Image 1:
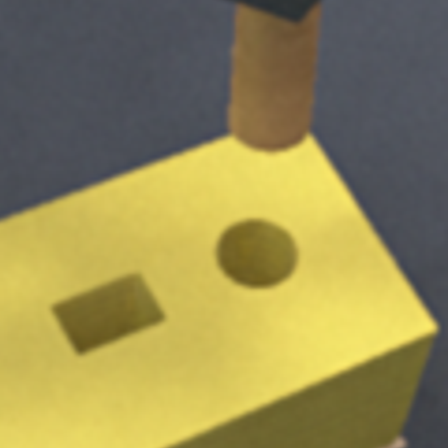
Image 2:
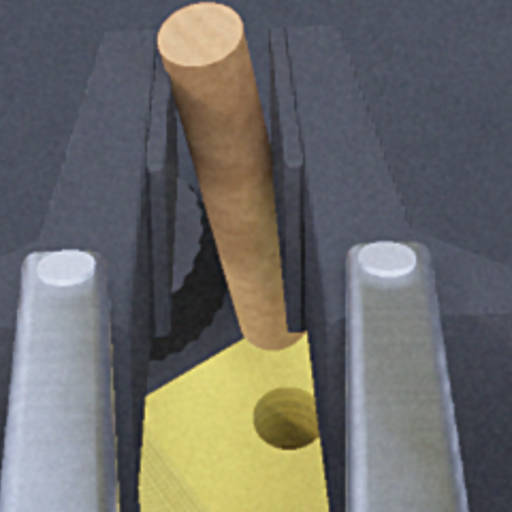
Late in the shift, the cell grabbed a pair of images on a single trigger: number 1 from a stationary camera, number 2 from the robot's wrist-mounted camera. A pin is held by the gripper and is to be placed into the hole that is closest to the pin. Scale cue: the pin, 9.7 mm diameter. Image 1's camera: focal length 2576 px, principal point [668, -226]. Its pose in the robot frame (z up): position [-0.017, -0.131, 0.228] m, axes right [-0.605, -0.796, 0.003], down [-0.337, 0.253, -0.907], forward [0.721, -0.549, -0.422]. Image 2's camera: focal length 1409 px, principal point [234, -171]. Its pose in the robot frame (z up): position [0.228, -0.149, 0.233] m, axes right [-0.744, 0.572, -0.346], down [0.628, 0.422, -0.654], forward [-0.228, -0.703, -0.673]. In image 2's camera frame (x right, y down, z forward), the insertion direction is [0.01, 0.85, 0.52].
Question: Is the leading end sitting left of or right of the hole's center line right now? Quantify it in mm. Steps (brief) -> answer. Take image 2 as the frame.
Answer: Leading end at [275, 318], hole at [288, 417]
Gap along the axis ≈ 24.3 mm
Pushed straight in, it lands at [275, 430]
Its miss has a component of 13.3 px left
Scale that way ≈ 6.83 px/mm
Offset = 13.3 / 6.83 = 1.9 mm
Answer: Left, 1.9 mm
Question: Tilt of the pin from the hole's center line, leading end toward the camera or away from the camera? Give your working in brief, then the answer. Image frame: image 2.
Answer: Leading end at [275, 318]
50 mm back along its center line: [209, 71]
If it were straight, that would be at [276, 35]
The difference has a component of 31.0 px toward the camera
At about 5.63 px/mm, that's 31.0 / 5.63 = 5.5 mm
Its tail end leans asin(5.5 / 50) = 6° that way, so its leading end points away from the camera
Answer: Away
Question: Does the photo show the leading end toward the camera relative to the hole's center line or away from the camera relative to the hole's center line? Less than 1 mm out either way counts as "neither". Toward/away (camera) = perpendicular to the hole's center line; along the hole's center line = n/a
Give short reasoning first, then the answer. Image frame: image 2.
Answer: Image 2: leading end at [275, 318], hole at [288, 417]
Image 1: leading end at [270, 124], hole at [257, 253]
Let g be the gap along the axis, d the offset away from image 2's camera, and s the offset to the right in image 2
s ≈ -1.9 mm
In image 2 it looks 12.5 mm out along the axis: 0.59 g + 0.81 d + 0.01 s = 12.5
In image 1 it looks -2.2 mm across the axis (right is positive): 1.0 d + 0.05 s = -2.2
Solving: g = 24.1 mm, d = -2.1 mm
Answer: Toward
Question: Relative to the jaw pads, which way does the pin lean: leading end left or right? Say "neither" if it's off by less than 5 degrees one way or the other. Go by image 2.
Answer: Right
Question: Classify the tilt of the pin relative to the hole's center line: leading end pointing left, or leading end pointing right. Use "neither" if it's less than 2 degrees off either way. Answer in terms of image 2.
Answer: Right
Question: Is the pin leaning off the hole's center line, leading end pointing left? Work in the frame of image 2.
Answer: No
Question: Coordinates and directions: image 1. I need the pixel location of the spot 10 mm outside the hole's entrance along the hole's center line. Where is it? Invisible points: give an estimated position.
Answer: [268, 208]
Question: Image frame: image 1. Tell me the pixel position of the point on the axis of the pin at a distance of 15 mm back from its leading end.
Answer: [277, 32]
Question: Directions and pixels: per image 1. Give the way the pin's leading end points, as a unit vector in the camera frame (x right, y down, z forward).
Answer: [-0.14, 0.81, 0.57]
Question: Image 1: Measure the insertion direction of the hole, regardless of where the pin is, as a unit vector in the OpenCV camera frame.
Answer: [-0.25, 0.69, 0.68]
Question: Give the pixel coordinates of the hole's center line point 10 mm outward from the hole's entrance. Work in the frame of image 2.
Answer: [289, 373]
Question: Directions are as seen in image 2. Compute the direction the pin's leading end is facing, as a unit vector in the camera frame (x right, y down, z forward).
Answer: [0.17, 0.78, 0.60]
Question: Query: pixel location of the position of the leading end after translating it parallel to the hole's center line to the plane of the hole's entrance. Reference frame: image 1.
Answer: [242, 237]
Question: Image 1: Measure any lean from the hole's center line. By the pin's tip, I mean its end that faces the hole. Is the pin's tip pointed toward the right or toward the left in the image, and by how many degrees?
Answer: Toward the right, 7°
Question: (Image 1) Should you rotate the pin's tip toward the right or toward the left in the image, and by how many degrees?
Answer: Toward the left, 7°
